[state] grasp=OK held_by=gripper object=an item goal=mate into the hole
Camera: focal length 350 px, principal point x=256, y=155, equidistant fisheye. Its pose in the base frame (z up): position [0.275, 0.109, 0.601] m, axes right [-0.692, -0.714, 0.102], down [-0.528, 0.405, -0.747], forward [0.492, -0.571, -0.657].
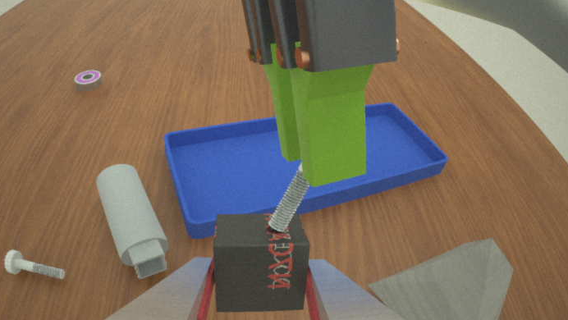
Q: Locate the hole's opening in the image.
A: x=275, y=229
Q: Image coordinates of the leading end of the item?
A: x=276, y=226
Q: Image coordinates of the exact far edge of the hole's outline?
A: x=275, y=224
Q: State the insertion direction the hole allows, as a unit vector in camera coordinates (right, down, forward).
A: [-0.02, 0.96, 0.27]
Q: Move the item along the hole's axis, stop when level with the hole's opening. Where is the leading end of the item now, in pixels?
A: x=276, y=232
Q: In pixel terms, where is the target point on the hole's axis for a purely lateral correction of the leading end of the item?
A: x=275, y=224
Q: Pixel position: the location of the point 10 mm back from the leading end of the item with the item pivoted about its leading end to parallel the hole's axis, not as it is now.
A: x=277, y=198
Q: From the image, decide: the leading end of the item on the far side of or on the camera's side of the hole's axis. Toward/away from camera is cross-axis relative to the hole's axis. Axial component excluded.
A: Camera's side
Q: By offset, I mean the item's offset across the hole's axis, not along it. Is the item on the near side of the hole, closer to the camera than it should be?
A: Yes
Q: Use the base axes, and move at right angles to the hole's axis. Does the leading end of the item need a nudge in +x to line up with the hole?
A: Yes
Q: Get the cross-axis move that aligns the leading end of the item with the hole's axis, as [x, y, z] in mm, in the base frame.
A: [1.3, -1.4, -0.9]
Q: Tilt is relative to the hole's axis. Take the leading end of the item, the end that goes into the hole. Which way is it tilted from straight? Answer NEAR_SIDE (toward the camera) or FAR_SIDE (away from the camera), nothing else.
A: NEAR_SIDE
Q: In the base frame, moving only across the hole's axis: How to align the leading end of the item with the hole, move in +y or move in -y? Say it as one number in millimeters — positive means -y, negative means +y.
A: 1.4
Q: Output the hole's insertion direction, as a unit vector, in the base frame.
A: [-0.37, 0.25, -0.90]
